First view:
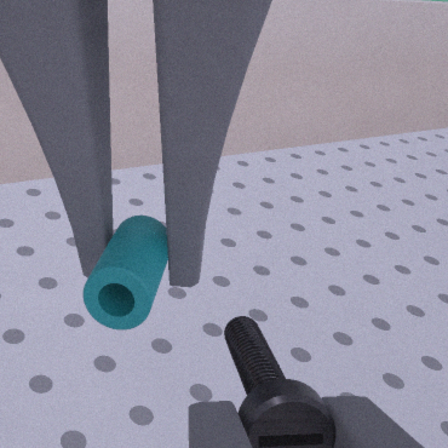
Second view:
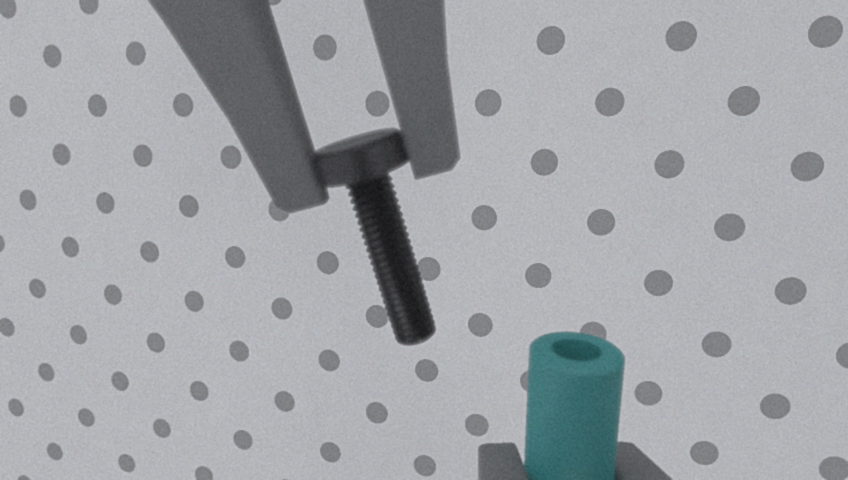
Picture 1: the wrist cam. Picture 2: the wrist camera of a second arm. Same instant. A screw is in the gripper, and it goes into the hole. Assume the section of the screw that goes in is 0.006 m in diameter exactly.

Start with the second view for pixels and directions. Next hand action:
Swing the screw's back end 13° to the right and 8° further from the camera, pivoting on its tip. Shift the screw 21.5 mm to the right. Then guide it straight in.
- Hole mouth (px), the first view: (116, 300)
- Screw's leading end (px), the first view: (241, 331)
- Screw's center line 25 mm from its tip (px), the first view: (284, 425)
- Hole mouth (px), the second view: (576, 349)
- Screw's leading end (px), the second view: (416, 334)
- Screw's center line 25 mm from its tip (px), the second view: (362, 161)
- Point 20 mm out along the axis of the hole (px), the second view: (586, 200)
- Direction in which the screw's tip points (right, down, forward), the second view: [0.26, 0.91, 0.33]
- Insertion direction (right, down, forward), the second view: [0.01, 0.97, 0.24]
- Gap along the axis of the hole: 0.9 mm
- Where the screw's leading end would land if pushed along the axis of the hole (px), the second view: (416, 340)
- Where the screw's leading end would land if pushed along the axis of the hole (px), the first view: (241, 328)

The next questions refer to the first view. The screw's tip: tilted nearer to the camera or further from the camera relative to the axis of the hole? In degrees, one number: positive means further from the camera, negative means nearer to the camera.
9

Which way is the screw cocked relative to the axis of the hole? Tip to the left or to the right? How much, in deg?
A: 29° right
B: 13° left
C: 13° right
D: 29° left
B

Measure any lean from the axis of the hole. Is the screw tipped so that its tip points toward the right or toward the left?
Its tip points toward the left.
